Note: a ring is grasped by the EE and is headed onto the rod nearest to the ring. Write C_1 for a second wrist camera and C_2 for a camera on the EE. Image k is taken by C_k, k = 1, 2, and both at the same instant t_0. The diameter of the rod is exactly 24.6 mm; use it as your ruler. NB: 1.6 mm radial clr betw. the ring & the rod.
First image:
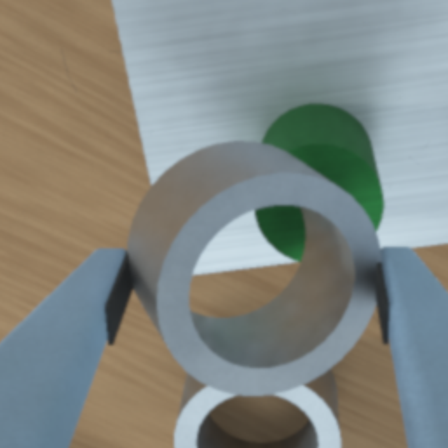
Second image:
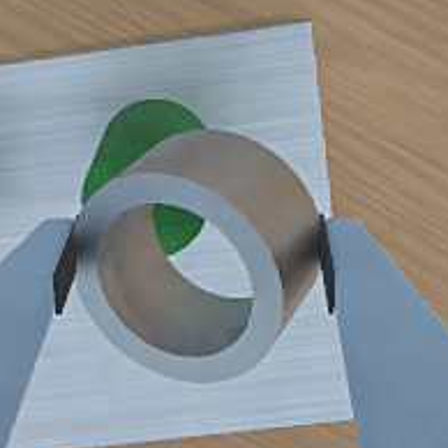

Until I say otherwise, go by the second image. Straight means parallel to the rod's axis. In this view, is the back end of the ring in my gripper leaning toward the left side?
Yes

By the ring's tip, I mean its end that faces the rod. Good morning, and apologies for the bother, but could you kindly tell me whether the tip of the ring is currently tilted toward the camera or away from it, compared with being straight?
Toward

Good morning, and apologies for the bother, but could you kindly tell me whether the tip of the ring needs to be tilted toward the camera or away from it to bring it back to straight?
Away

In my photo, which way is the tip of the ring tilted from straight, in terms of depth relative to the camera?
Toward the camera

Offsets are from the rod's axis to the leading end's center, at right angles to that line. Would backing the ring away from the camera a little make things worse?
No

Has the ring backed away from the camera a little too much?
No

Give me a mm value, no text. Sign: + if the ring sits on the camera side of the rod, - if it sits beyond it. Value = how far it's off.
4

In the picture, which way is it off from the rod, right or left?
right

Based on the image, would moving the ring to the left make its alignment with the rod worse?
No

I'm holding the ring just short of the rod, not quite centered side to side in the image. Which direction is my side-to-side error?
Rightward.
